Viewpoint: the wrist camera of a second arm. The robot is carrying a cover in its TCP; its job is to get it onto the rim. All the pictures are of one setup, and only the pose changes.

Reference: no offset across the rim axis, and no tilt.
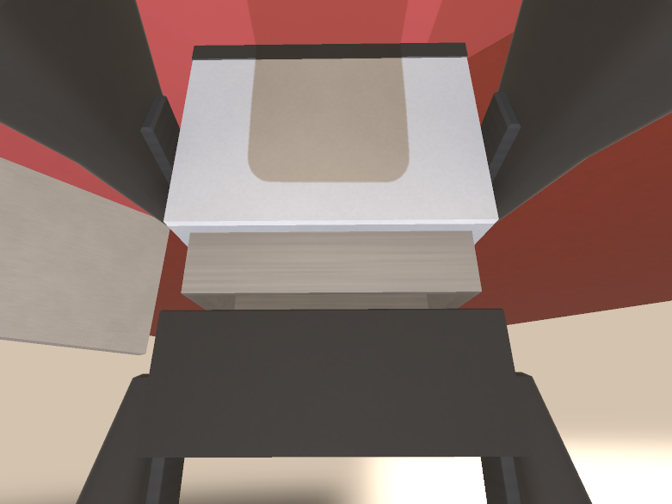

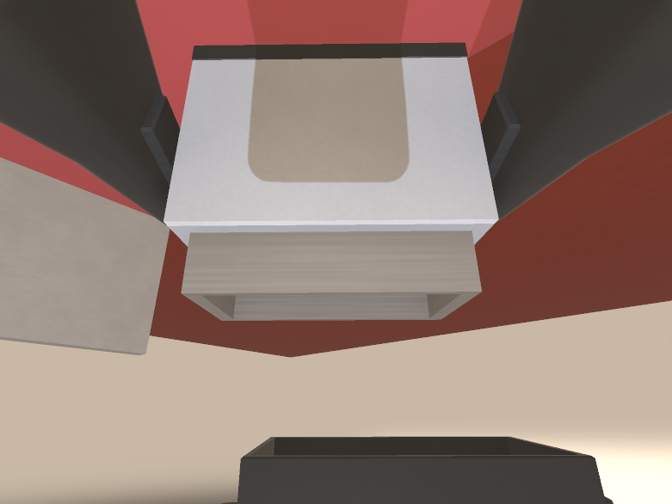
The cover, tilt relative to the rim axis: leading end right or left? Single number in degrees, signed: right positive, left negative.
0
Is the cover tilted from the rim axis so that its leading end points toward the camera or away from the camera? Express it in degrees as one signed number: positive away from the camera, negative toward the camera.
0
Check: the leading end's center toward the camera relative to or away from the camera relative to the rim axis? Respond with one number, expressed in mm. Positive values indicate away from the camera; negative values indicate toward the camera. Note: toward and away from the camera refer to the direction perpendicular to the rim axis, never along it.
8.6
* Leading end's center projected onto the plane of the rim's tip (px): [391, 315]
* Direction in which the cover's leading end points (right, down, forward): [0.00, -0.93, 0.37]

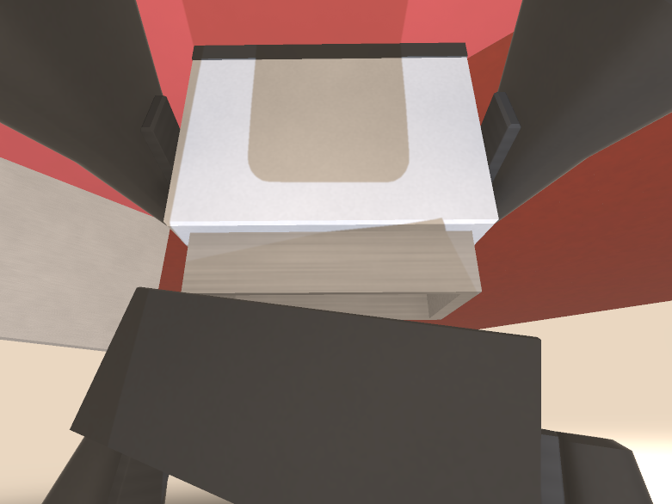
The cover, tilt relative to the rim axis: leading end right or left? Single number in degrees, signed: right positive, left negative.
14
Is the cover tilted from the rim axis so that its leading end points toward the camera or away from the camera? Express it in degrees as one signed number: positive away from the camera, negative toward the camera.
2
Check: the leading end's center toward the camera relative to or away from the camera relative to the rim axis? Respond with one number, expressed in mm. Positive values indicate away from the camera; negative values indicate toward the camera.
-15.5
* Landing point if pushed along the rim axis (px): [329, 288]
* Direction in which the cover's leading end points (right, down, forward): [0.23, -0.89, 0.40]

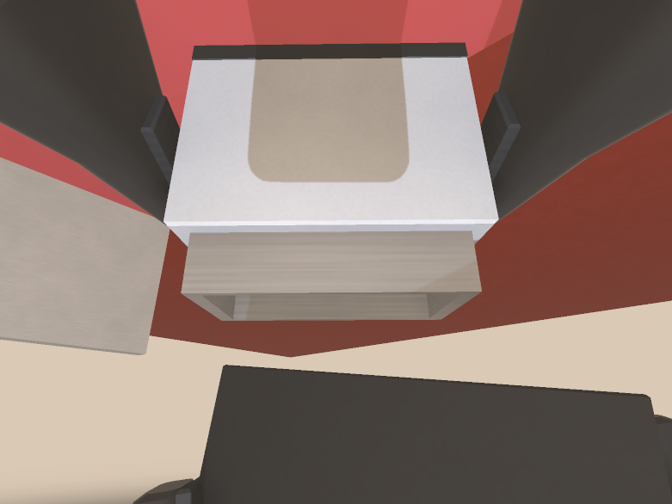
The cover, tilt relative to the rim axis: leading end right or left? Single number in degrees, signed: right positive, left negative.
6
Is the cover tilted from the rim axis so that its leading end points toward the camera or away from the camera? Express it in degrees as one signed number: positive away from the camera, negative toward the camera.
2
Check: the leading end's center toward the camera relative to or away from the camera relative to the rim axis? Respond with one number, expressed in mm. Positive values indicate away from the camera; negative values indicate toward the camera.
-9.0
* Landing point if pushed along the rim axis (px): [404, 295]
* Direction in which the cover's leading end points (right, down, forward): [0.11, -0.91, 0.39]

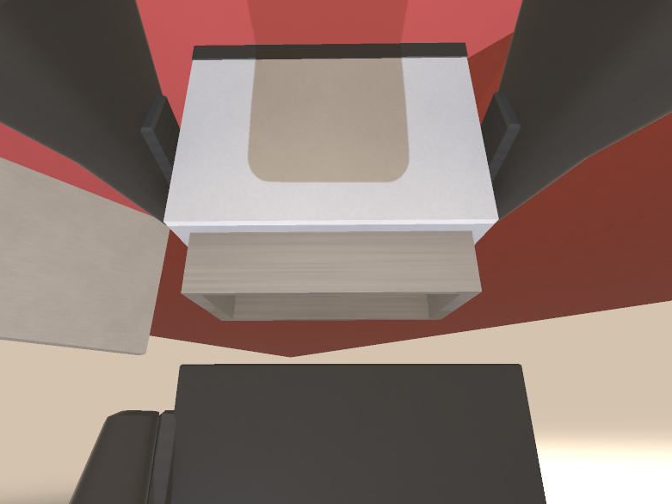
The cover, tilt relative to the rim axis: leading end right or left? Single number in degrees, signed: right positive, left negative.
0
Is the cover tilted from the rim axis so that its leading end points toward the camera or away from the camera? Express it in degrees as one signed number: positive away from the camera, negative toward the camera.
-2
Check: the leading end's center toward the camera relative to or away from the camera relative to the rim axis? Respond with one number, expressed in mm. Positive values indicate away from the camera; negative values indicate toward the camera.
1.9
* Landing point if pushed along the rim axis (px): [342, 310]
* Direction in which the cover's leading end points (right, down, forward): [-0.01, -0.94, 0.34]

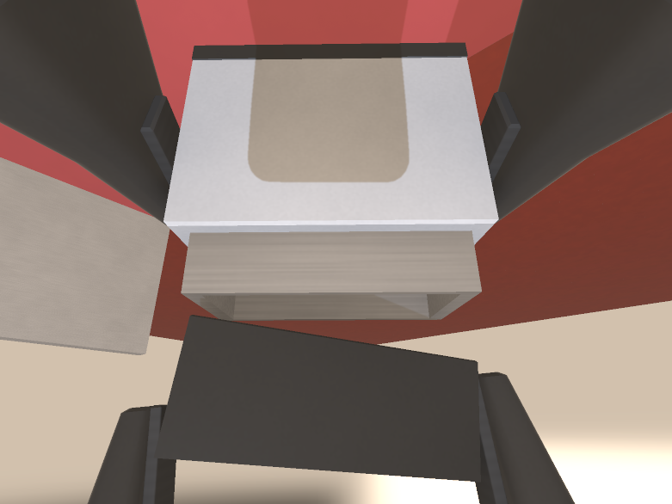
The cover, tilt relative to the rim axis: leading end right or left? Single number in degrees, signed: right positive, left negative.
7
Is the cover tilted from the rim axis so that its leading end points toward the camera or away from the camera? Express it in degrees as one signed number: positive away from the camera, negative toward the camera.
-1
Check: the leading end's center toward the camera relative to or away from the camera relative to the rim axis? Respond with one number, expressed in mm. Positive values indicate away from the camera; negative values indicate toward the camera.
9.4
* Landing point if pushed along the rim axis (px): [324, 317]
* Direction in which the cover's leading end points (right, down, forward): [0.12, -0.93, 0.36]

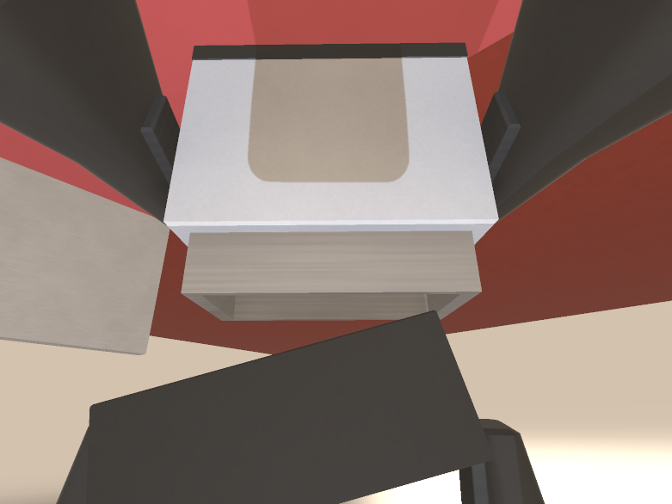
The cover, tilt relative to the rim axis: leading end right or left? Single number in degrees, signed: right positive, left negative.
-14
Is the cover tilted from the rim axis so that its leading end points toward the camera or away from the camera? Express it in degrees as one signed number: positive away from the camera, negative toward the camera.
6
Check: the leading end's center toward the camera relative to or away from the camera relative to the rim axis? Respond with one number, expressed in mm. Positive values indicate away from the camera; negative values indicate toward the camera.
0.9
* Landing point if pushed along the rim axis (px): [286, 309]
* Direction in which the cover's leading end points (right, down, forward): [-0.24, -0.86, 0.44]
